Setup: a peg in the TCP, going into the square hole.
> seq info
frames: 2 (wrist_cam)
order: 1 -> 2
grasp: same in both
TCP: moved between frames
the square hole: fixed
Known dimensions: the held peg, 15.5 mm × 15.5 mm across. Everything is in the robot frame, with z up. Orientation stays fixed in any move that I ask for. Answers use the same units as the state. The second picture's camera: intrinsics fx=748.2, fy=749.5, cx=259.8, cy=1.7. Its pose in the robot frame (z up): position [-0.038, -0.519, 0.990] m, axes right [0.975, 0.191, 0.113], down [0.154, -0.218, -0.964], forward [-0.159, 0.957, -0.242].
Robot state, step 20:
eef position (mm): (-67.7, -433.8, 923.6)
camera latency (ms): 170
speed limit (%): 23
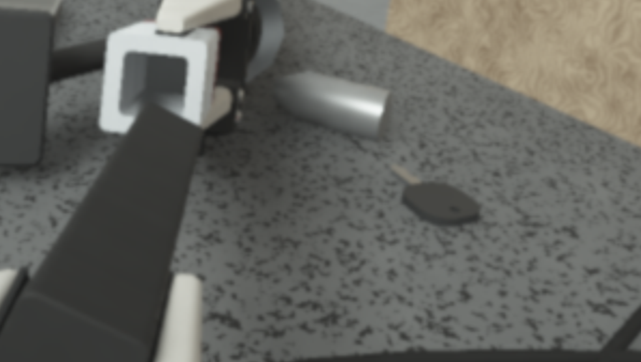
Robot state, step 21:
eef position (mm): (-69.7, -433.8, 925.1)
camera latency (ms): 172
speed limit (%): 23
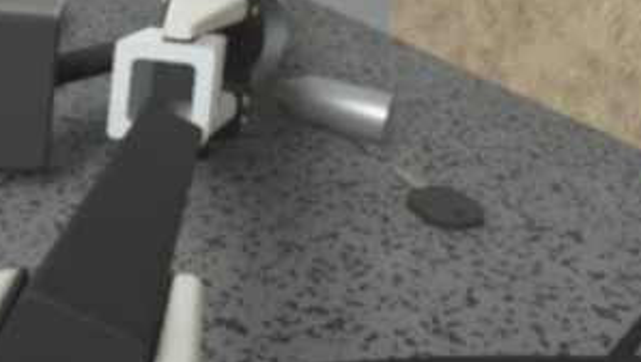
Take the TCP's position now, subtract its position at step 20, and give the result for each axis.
(-2.0, 0.0, 1.5)
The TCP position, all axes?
(-69.7, -433.8, 925.1)
